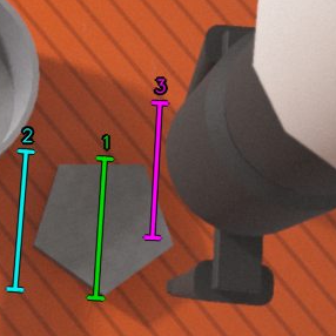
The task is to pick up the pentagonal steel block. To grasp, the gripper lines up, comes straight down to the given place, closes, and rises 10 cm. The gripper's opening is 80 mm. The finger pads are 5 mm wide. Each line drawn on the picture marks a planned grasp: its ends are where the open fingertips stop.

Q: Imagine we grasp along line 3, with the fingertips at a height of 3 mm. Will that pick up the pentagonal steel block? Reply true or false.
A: false
